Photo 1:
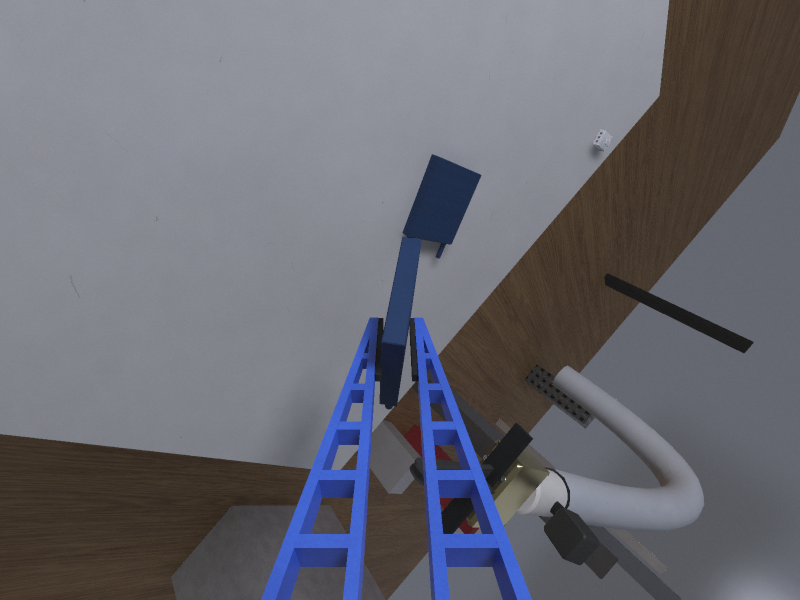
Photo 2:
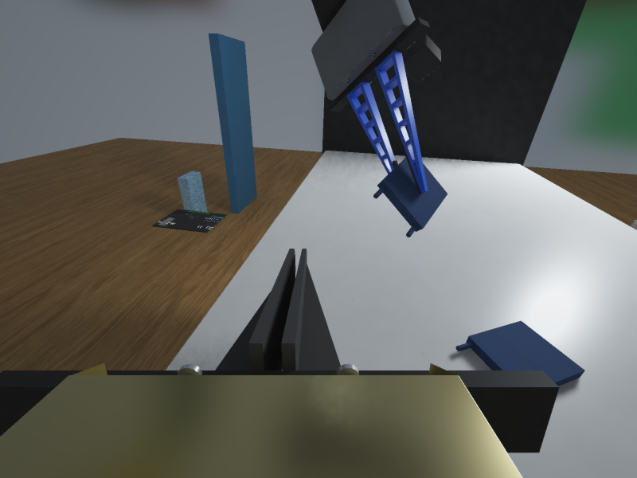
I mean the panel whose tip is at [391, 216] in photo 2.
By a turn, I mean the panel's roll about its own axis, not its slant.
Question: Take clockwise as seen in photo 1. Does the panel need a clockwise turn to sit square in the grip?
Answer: no
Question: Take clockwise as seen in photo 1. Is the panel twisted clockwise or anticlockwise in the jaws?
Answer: clockwise
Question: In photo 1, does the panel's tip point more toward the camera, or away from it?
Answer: away
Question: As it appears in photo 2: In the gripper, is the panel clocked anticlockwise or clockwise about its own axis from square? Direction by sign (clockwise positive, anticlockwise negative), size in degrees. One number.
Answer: -9
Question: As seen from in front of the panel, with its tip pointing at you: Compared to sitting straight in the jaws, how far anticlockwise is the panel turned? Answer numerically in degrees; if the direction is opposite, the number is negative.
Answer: 9
